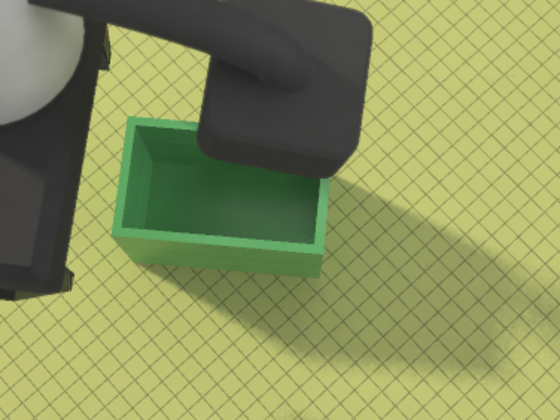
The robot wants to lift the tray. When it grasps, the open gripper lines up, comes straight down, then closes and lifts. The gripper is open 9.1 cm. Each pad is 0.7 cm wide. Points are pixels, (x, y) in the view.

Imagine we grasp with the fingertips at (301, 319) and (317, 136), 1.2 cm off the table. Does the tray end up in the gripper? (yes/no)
yes
